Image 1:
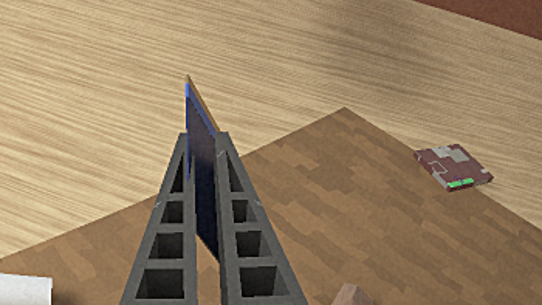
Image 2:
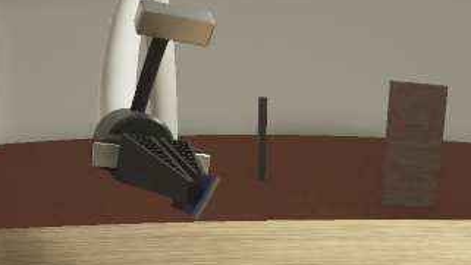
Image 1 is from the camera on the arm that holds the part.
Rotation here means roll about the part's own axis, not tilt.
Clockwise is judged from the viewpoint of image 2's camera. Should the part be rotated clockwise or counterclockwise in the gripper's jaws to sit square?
counterclockwise

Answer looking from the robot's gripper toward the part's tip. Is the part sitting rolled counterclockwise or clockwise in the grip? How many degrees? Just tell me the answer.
counterclockwise, 24°

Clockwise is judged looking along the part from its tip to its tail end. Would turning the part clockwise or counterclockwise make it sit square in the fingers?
counterclockwise

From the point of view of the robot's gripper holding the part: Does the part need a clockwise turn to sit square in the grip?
yes

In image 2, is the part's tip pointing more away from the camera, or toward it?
toward

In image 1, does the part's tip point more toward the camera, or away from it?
away
